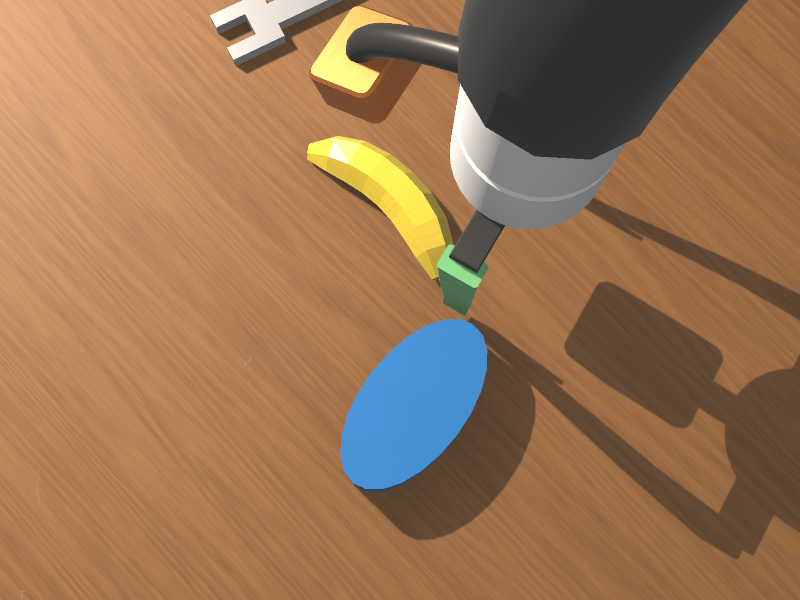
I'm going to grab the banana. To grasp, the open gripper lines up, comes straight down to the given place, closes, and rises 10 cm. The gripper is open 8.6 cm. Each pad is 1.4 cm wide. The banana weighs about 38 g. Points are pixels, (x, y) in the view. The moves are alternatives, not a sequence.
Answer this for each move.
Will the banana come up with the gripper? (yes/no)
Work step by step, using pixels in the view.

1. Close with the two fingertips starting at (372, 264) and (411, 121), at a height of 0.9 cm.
Way in: clear.
The fingers overlap it by 1.5 cm from their tips.
Width at the pads: 3.9 cm
Once gripped, the pads press on it head-on.
Weight: about 38 g
Center of mass: (390, 194), 0.3 cm horizontally from the middle of where it's gripped
The pads can hold that.
Answer: yes

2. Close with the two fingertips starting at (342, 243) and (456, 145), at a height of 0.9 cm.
Way in: clear.
The fingers overlap it by 1.5 cm from their tips.
Width at the pads: 2.7 cm
Once gripped, the pads press on it head-on.
Weight: about 38 g
Center of mass: (390, 194), 0.4 cm horizontally from the middle of where it's gripped
The pads can hold that.
Answer: yes
